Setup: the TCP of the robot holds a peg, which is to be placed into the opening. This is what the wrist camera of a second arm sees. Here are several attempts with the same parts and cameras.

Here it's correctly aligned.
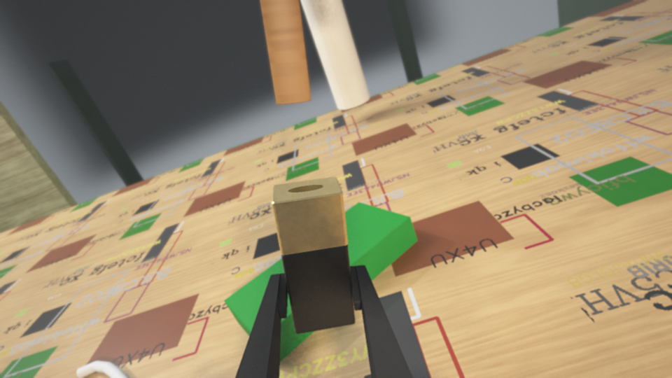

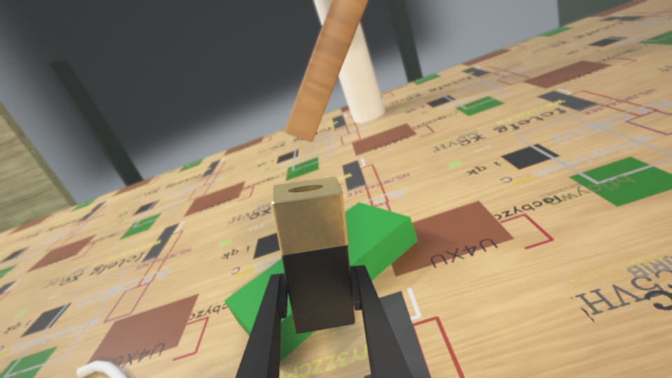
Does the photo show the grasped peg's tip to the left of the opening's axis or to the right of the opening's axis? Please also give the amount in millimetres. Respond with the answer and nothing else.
0.1 mm left
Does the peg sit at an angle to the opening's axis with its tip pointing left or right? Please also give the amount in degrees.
28 deg left
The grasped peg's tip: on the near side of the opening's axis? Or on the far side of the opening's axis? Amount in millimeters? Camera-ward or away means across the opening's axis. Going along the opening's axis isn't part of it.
13.2 mm to the far side
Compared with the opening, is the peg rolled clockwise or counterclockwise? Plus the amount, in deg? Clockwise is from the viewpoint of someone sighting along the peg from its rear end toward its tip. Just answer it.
0 deg
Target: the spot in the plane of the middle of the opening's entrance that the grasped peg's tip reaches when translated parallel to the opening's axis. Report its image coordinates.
(303, 174)

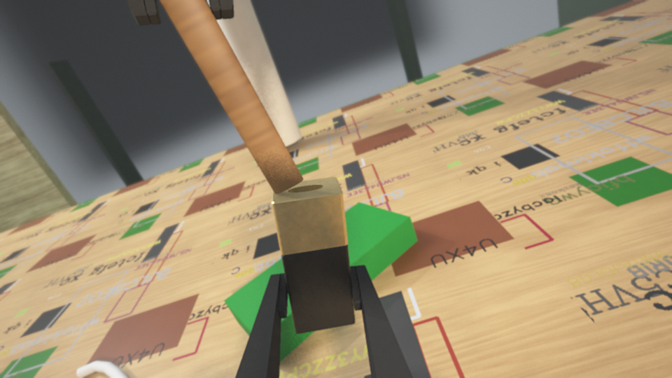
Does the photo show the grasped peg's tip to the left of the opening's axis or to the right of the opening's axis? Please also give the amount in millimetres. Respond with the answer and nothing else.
5.0 mm left
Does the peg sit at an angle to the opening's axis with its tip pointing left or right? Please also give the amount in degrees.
20 deg right
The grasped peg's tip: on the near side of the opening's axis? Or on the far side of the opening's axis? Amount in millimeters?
0.9 mm to the near side
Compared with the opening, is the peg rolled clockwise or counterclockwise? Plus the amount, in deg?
1 deg counterclockwise
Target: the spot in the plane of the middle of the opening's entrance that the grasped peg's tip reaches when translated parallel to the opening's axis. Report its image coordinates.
(290, 191)
